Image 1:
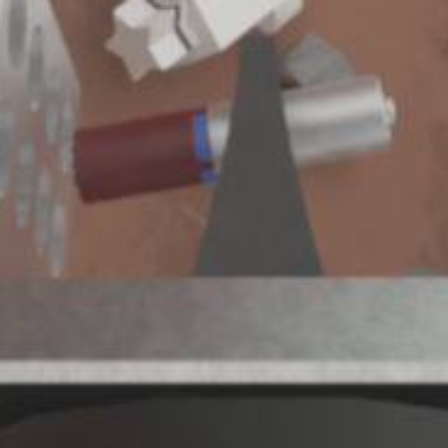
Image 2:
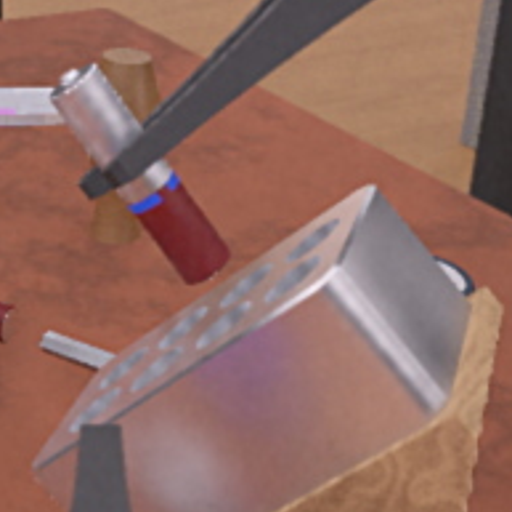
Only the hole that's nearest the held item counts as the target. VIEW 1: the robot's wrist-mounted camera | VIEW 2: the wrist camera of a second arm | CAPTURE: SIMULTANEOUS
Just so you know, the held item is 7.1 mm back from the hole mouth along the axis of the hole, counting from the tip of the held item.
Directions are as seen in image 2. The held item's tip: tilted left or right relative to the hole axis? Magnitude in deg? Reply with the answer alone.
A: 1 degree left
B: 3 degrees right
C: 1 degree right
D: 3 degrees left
D
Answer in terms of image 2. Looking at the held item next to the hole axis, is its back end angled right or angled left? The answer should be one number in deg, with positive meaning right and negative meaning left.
3
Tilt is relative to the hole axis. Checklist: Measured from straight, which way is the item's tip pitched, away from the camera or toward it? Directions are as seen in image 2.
The tip is pitched 11° away from the camera.
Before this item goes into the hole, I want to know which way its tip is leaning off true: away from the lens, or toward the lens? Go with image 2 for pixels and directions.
Away from the lens
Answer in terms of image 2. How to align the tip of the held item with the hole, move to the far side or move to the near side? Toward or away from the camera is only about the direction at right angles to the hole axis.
Far side
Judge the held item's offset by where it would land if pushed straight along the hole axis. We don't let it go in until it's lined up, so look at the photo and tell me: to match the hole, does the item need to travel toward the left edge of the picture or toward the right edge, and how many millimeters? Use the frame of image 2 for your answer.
Toward the right edge, 3.2 mm
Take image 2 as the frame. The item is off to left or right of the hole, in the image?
Left
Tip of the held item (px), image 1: [79, 167]
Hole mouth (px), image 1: [24, 180]
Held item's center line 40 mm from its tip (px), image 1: [356, 117]
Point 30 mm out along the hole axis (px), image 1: [240, 180]
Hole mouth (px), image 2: [245, 285]
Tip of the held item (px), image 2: [209, 268]
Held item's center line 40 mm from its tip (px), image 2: [84, 98]
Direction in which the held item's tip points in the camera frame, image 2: [0.58, 0.79, 0.21]
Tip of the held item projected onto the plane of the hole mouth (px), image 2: [233, 297]
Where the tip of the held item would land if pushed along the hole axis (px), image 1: [29, 167]
